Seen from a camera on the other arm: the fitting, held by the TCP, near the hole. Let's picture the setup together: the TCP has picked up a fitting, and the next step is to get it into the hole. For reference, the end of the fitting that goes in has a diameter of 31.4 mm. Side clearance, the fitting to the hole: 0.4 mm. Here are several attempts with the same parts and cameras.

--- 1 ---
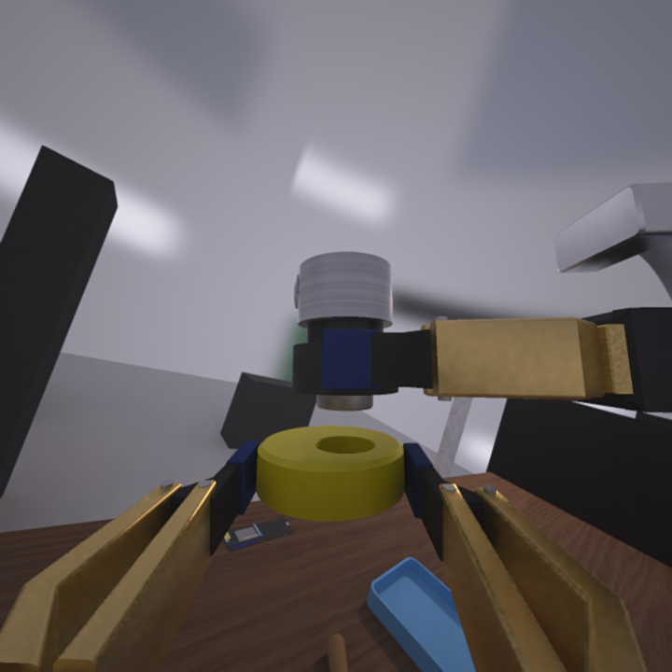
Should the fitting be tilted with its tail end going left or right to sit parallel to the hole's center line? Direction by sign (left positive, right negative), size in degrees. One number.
0.0

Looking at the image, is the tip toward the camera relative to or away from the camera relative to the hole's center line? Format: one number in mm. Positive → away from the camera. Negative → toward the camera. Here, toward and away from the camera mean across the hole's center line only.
0.0

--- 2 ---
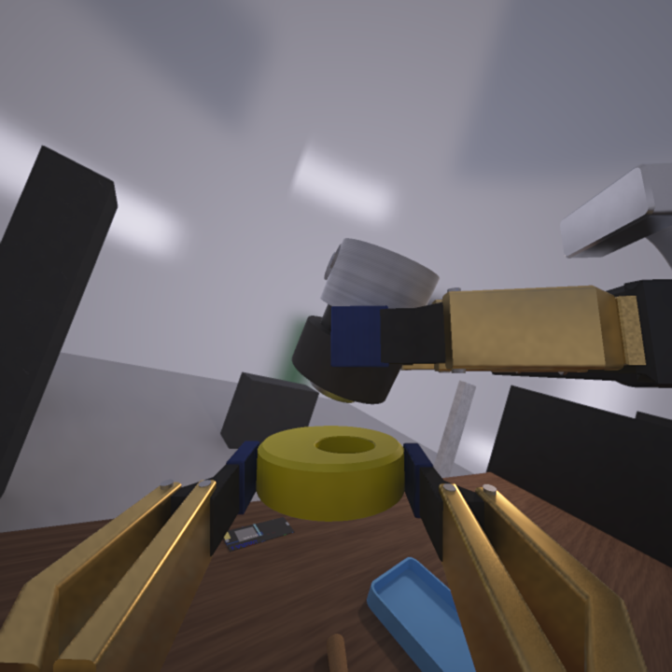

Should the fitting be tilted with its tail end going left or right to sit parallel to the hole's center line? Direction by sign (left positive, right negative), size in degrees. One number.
22.5

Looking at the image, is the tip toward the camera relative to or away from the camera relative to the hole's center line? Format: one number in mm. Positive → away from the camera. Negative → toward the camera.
6.2

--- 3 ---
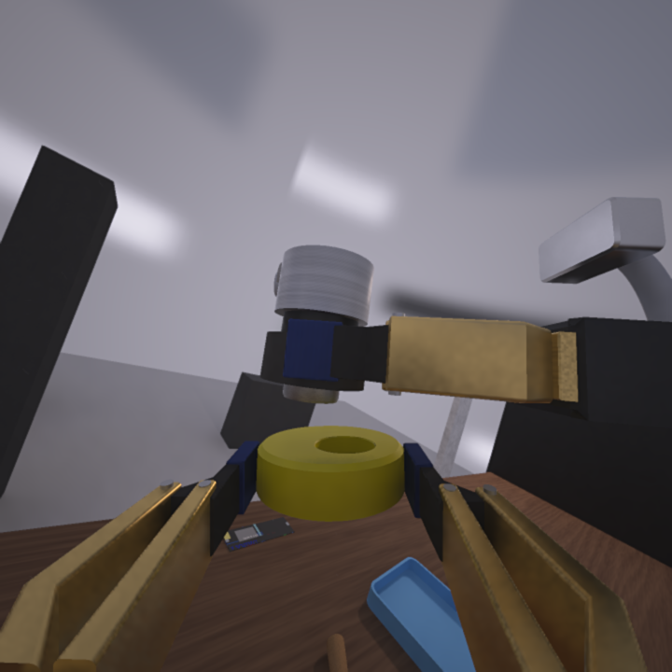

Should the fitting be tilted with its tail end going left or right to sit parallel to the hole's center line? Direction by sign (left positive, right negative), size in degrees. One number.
7.1

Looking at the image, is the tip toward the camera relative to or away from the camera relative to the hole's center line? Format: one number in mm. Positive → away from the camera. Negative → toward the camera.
2.6

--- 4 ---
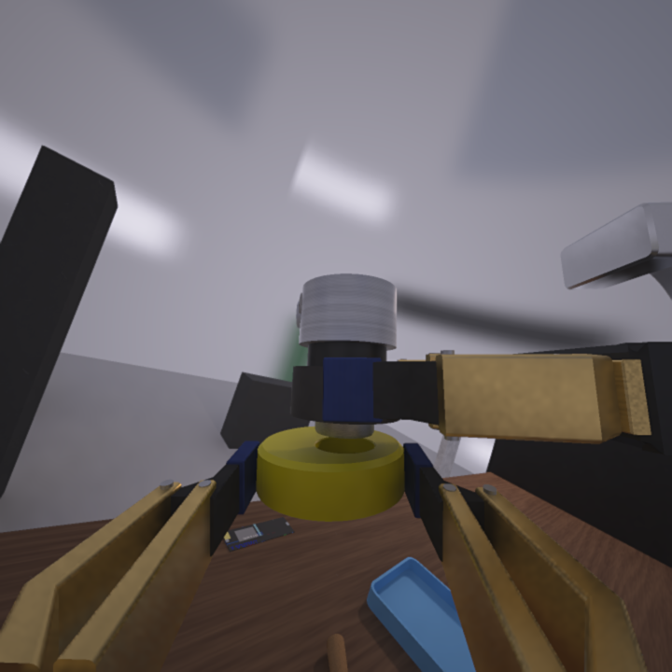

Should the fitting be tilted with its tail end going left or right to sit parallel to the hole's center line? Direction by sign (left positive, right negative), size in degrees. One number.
2.1

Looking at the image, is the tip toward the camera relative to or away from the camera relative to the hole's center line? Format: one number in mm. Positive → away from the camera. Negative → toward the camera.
-3.9

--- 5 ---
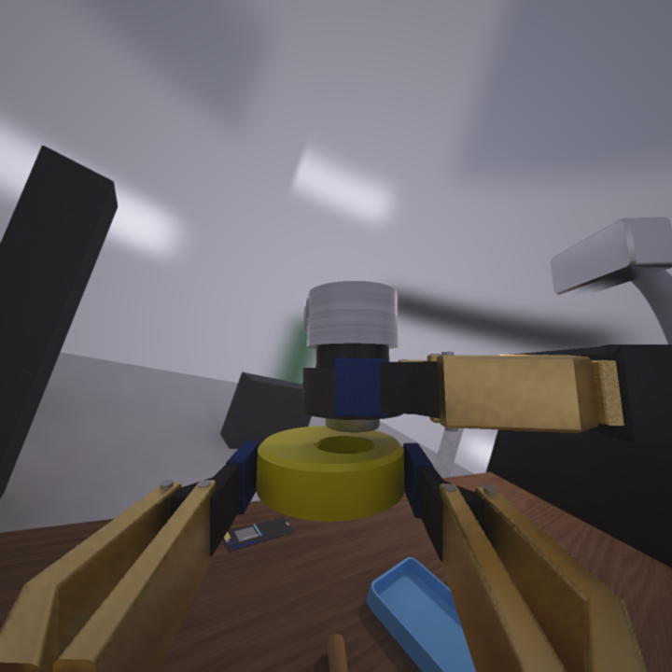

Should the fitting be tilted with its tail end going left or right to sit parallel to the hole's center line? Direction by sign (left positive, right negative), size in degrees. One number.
0.0

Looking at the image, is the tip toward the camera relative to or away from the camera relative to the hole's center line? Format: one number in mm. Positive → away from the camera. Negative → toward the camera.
8.1

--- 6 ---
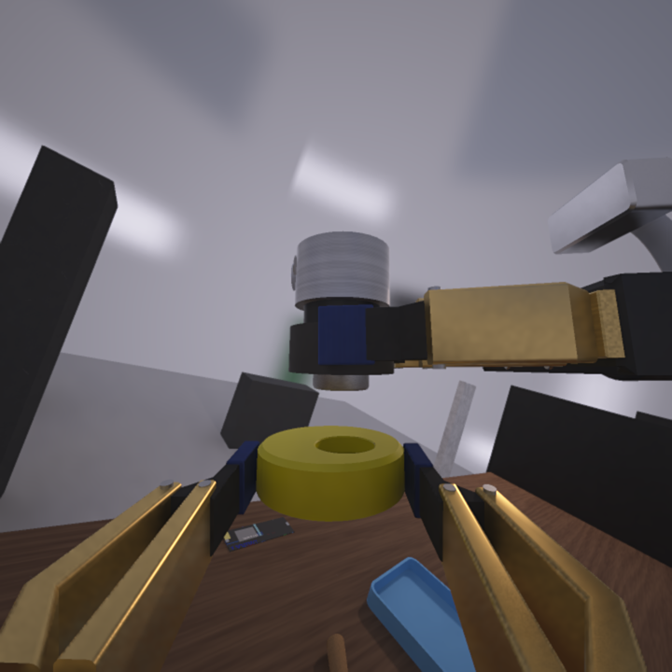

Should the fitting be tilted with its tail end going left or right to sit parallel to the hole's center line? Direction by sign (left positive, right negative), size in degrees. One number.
0.7

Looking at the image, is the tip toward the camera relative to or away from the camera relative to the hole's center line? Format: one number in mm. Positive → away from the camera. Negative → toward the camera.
0.1

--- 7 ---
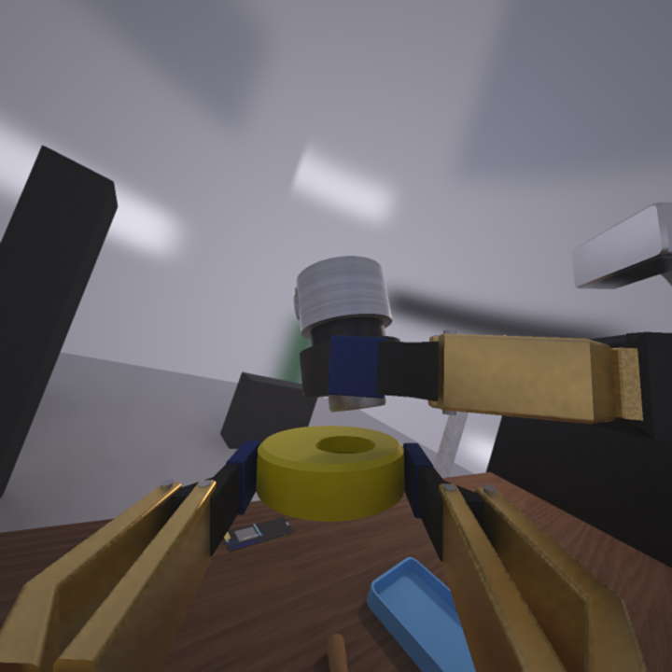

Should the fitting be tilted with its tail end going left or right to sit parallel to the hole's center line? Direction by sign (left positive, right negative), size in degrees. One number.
-8.0

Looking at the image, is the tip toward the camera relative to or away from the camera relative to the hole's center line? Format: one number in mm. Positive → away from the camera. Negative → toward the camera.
-0.3

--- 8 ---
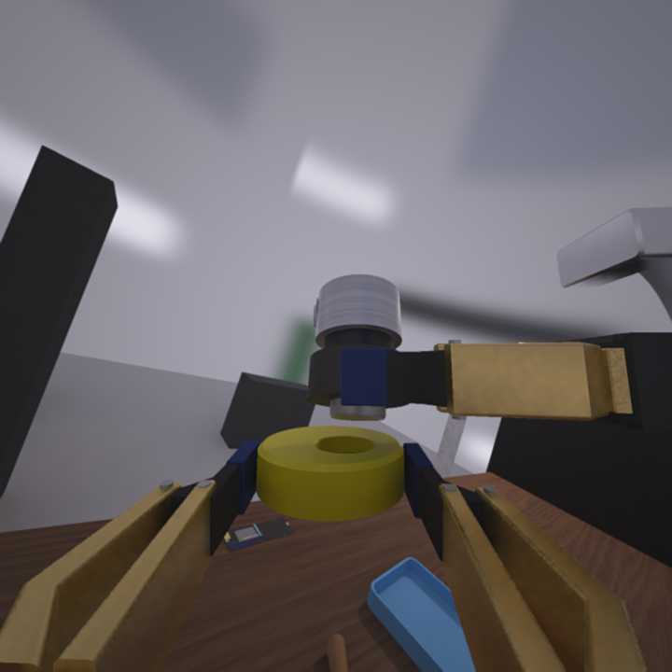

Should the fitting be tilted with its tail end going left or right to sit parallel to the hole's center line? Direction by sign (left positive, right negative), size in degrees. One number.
1.0

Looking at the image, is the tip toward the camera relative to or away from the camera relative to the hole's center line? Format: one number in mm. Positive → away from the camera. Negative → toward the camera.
2.7
